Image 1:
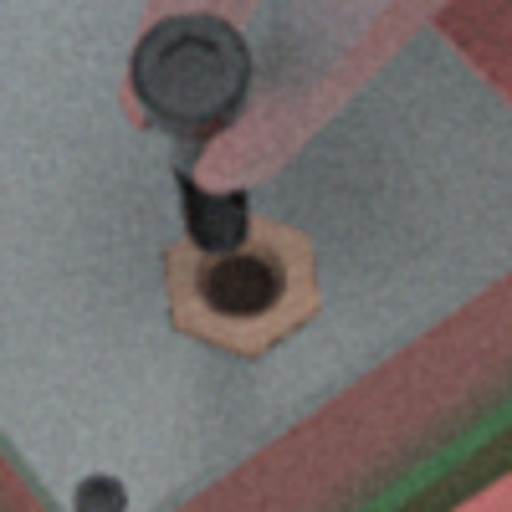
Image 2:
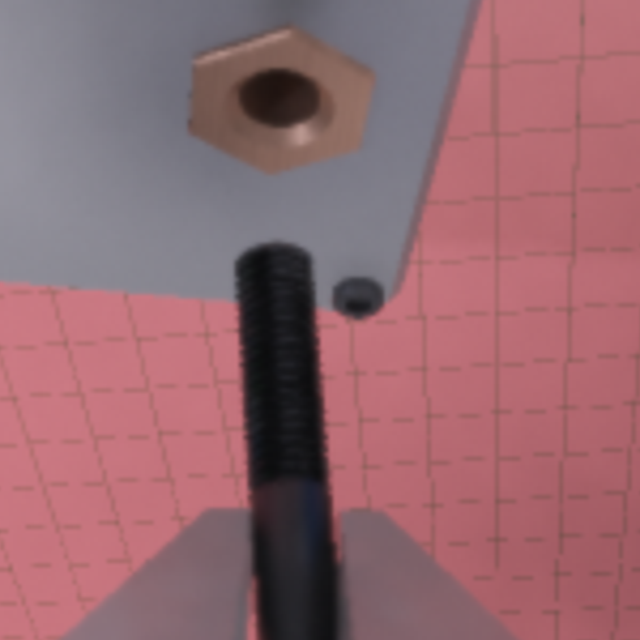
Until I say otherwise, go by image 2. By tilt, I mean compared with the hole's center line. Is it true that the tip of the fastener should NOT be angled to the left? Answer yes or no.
yes
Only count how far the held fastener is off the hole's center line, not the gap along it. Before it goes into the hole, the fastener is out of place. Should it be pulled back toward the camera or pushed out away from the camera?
Pulled back
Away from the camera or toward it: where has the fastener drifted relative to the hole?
Away from it
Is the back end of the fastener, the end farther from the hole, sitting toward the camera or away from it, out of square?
Away from it
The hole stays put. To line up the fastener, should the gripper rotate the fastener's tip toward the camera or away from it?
Rotate the tip 7° away from the camera.
